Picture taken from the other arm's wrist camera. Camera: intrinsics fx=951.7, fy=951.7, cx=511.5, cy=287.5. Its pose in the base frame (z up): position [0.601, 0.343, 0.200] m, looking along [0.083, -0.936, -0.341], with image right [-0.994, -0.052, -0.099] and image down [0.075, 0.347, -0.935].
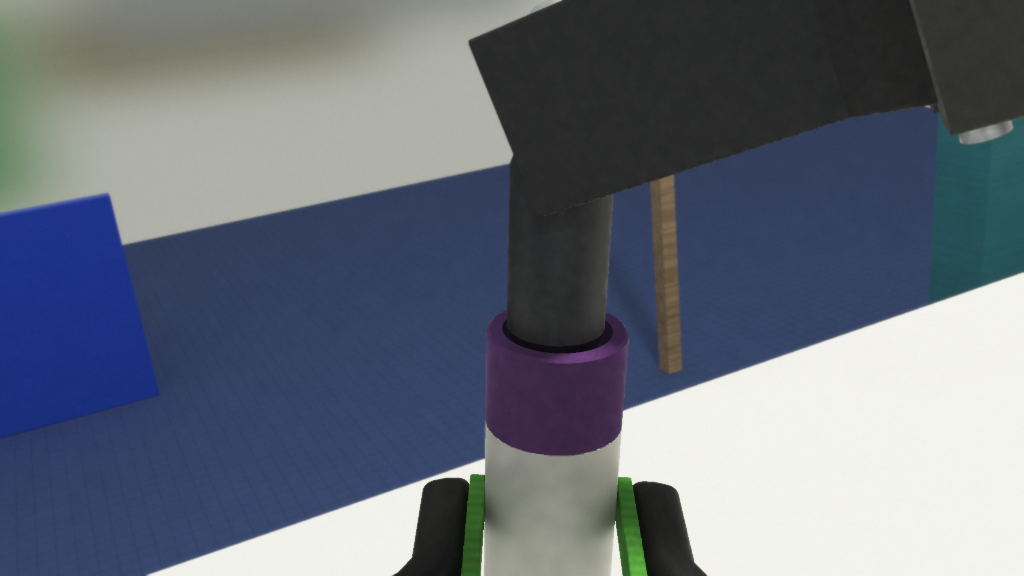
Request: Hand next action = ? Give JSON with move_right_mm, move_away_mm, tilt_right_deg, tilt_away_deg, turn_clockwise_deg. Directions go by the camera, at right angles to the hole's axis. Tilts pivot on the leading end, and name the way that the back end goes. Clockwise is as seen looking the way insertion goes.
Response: {"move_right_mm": 0.3, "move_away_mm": 0.1, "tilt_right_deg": 0, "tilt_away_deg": 0, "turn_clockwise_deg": 0}

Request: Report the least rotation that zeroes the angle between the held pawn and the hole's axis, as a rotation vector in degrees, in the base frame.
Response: [0, 0, 0]

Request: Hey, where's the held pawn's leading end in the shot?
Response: (555, 328)

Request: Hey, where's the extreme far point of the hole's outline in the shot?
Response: (558, 306)

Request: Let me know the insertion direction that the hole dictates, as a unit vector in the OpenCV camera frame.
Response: [-0.02, 0.92, 0.38]

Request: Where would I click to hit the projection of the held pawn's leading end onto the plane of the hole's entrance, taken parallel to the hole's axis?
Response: (555, 329)
